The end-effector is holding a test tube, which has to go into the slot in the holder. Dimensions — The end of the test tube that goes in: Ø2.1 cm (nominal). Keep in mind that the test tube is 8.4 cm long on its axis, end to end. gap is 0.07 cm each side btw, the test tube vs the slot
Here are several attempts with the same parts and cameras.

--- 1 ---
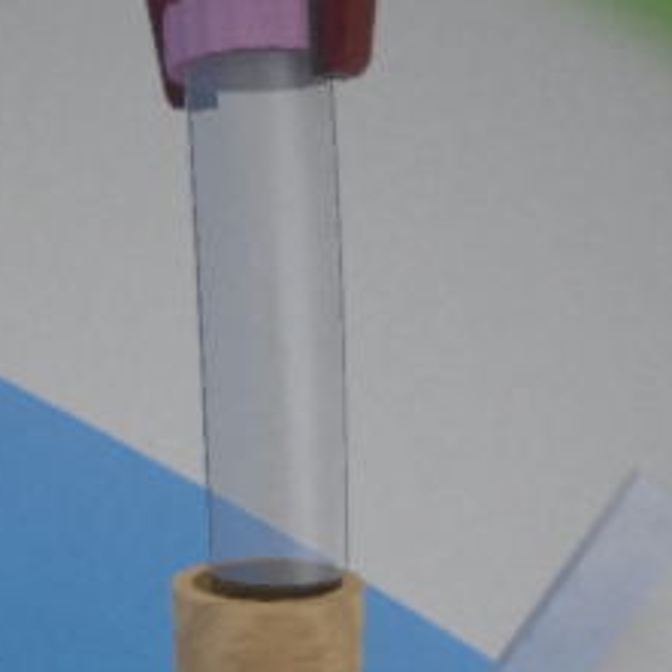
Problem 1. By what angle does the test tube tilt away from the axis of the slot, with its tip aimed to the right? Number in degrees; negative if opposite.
1
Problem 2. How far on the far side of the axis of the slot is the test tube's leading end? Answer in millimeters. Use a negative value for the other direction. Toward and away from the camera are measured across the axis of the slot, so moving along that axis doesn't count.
1.6
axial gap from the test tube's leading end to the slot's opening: 0.5 mm

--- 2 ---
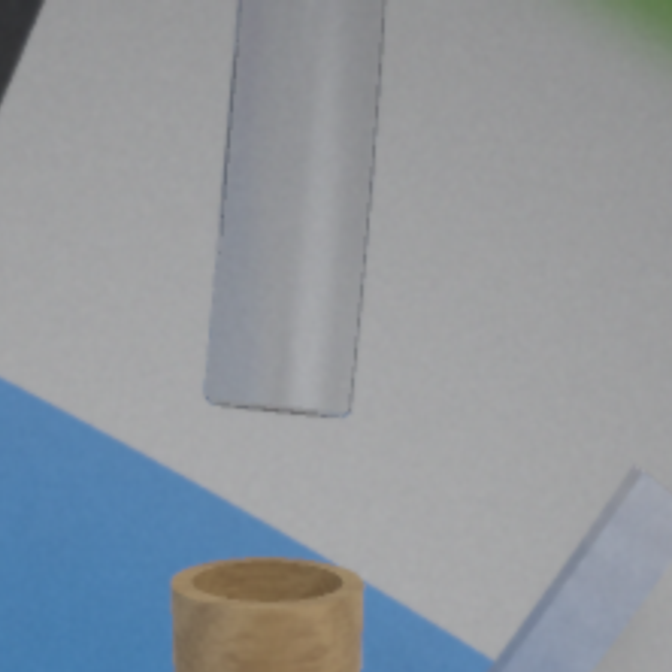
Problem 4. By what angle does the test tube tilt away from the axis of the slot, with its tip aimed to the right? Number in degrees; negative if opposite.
-6
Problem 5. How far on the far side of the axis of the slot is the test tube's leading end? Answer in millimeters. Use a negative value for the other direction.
-1.6
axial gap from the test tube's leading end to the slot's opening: 25.4 mm

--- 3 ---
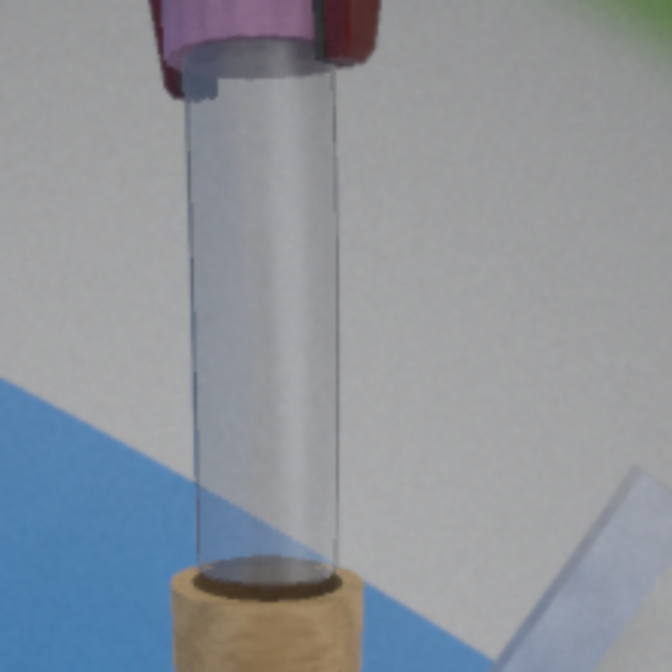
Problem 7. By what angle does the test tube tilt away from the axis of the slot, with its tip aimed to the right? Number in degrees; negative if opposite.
0
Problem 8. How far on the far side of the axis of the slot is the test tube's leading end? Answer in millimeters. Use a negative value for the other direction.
0.0
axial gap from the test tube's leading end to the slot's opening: 1.4 mm

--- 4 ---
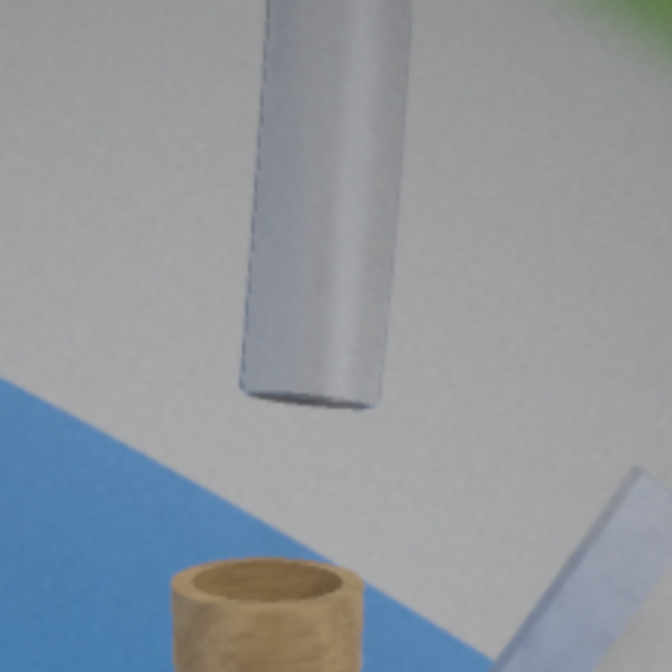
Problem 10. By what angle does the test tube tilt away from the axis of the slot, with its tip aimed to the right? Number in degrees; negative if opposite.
-5
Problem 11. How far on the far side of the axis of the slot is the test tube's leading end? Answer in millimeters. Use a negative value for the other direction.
5.3
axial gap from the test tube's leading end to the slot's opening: 26.4 mm

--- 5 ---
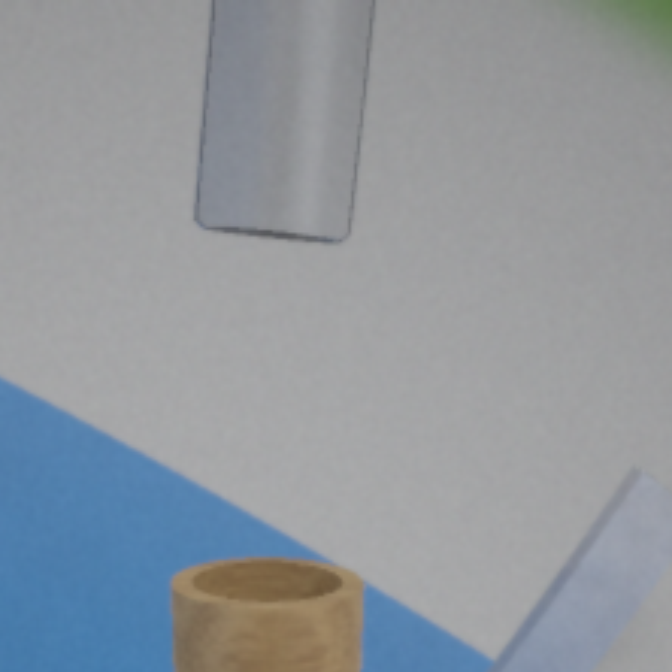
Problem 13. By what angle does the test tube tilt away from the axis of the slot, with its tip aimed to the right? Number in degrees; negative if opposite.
-7
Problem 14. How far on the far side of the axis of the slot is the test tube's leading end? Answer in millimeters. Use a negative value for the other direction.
-6.5
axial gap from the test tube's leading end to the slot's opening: 50.1 mm

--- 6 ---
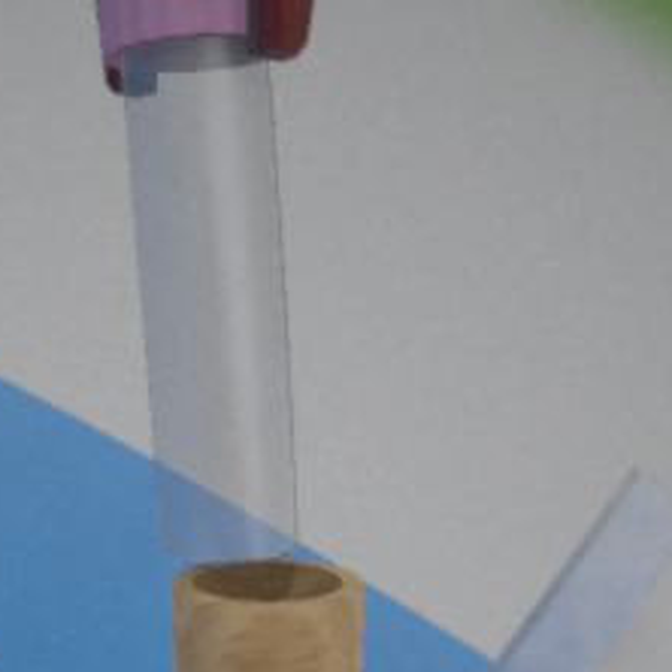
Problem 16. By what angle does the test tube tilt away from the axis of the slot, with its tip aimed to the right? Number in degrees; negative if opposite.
3
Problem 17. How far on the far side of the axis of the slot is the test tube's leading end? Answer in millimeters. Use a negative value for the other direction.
5.5
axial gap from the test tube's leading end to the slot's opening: 3.2 mm

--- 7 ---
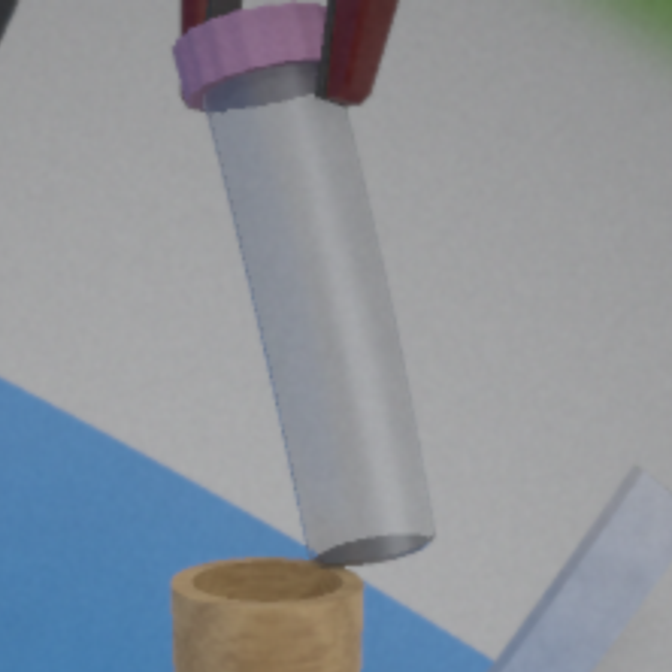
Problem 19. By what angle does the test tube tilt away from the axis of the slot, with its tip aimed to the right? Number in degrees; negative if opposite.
12
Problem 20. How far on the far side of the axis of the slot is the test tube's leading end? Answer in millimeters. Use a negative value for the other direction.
12.6
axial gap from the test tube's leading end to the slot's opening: 2.1 mm

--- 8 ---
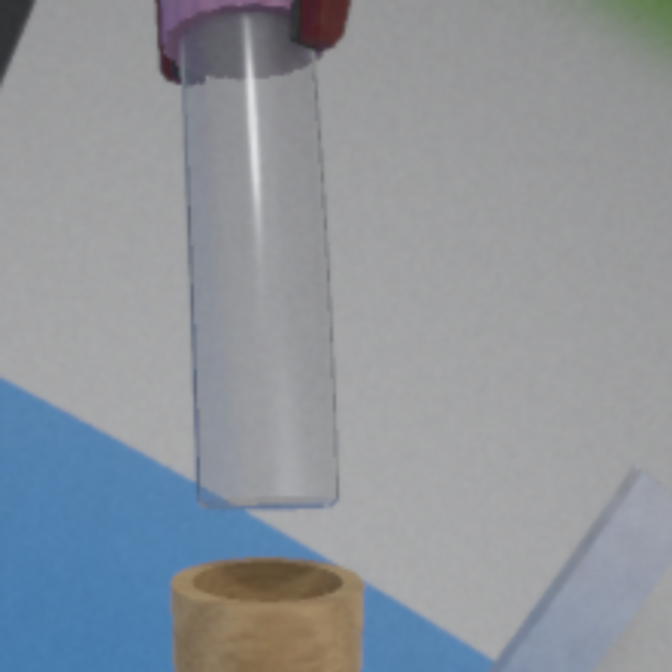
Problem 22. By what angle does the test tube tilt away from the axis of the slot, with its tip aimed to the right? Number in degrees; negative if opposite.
2
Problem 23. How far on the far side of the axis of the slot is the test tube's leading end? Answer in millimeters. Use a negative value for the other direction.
0.5
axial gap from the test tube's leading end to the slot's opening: 11.0 mm
